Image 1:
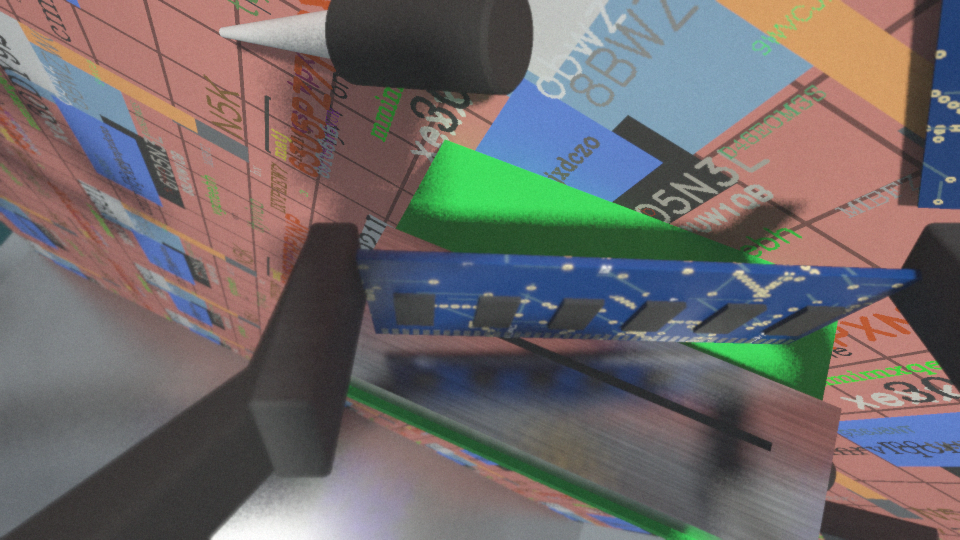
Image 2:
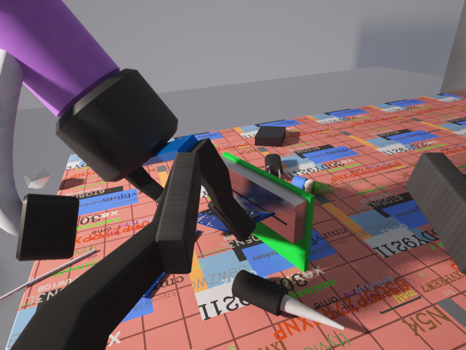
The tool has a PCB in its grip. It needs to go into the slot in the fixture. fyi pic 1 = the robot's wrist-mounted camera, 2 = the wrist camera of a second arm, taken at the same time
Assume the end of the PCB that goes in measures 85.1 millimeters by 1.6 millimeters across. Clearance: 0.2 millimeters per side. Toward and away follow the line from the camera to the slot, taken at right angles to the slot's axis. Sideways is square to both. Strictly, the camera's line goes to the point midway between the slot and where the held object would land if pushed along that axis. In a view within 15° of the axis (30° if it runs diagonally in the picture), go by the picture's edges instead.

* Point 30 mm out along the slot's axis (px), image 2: x=221, y=214
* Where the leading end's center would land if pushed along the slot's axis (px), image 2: x=249, y=205
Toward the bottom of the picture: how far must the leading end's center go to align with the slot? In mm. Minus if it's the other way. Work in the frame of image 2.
-3.4
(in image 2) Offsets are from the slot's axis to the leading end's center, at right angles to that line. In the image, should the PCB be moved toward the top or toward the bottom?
Top
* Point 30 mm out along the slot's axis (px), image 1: x=602, y=314
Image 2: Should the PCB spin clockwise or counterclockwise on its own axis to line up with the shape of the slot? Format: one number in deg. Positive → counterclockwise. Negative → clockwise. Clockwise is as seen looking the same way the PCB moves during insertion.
-23.1
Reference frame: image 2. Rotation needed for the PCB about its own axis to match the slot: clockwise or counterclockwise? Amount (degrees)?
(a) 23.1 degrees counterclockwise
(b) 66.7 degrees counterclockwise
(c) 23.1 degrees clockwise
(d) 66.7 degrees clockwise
c
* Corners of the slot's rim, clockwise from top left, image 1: x=397, y=286, x=764, y=439, x=762, y=448, x=394, y=294
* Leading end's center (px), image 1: x=586, y=335
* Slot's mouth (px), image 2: x=250, y=201
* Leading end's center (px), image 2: x=244, y=208
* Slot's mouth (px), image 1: x=571, y=364
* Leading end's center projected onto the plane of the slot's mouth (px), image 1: x=580, y=344
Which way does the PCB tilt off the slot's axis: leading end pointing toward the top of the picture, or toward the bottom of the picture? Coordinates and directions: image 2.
Down
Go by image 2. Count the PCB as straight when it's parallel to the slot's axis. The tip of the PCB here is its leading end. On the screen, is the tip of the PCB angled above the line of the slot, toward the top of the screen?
No
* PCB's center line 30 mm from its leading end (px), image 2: x=213, y=220
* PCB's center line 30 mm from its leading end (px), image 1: x=632, y=284
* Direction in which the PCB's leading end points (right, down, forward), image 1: [-0.08, 0.37, 0.92]
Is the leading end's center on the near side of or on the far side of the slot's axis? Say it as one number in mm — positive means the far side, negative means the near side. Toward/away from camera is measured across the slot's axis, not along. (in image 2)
3.3
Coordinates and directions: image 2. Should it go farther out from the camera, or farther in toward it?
Farther in toward the camera, 3.3 mm.
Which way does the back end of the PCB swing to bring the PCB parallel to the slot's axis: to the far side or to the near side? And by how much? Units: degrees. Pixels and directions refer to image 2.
Near side, 1.9 degrees
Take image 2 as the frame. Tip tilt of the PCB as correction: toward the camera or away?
As correction, the tip should be tilted 1.9° away from the camera.
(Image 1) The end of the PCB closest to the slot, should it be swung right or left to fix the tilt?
It should be swung right.
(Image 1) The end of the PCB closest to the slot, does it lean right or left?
It leans left.
